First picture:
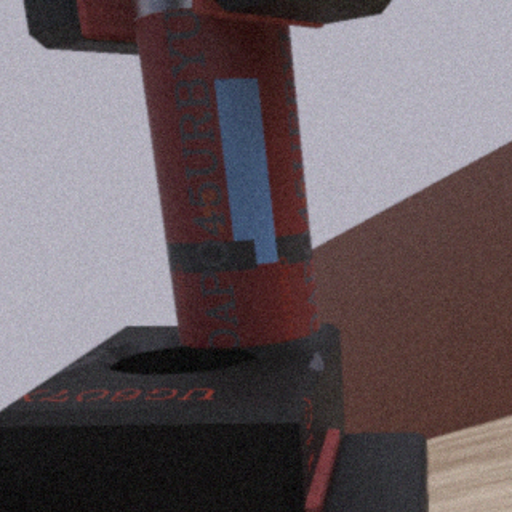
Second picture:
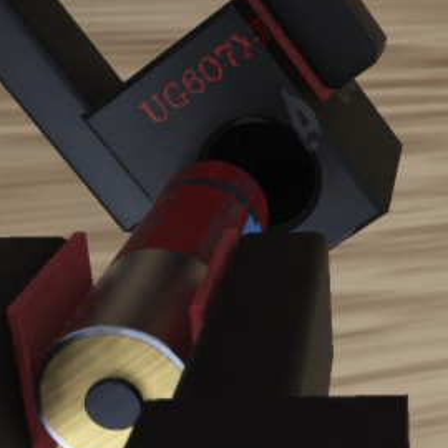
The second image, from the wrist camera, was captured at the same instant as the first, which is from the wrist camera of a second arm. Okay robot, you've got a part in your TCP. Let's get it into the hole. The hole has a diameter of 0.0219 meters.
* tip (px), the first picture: [251, 335]
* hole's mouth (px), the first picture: [183, 352]
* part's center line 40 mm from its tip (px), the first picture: [217, 56]
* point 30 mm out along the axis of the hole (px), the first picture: [163, 148]
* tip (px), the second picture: [215, 210]
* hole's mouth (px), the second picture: [258, 177]
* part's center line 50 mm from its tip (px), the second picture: [154, 328]
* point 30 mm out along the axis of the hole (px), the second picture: [222, 233]
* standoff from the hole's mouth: 2.5 mm
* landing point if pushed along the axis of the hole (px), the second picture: [218, 206]
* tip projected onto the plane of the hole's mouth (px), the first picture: [252, 351]

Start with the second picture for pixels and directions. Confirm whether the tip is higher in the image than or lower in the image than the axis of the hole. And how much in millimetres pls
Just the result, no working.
lower, 6.2 mm

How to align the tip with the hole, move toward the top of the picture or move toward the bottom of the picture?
up

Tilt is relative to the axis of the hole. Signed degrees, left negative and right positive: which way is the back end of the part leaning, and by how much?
+4°

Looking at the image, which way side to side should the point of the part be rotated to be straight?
Right

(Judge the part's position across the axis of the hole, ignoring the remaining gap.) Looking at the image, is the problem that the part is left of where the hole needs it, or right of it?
It's left of it.

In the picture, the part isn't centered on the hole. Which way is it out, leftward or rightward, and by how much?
Leftward, 8.5 mm

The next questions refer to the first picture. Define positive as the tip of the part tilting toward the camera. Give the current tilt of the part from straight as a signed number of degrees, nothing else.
3

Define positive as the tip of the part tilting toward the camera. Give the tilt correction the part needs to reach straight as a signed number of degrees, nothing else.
-3

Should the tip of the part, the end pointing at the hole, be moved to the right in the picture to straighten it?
No

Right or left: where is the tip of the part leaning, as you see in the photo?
right
